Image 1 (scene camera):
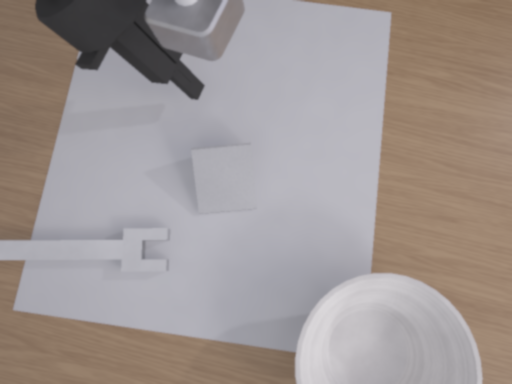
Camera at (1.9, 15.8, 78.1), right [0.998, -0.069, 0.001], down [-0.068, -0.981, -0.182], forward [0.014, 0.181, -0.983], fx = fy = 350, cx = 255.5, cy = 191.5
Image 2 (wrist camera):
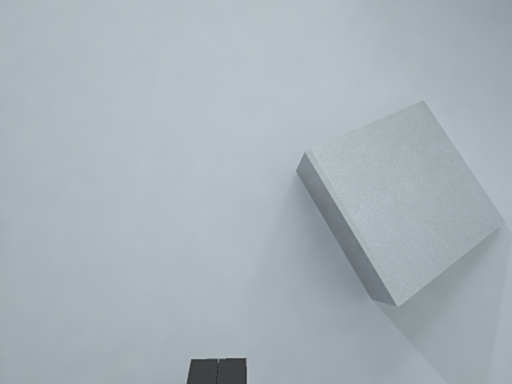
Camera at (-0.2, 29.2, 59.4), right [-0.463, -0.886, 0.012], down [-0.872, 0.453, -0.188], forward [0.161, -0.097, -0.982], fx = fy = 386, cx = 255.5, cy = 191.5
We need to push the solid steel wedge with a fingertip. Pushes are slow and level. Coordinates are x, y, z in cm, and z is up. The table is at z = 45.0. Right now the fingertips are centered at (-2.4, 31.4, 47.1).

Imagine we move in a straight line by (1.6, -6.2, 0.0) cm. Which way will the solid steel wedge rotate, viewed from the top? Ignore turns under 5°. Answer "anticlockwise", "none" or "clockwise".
none

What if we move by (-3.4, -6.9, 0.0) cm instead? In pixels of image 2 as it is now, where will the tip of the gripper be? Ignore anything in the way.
(474, 361)

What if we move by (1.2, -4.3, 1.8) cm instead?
(339, 263)
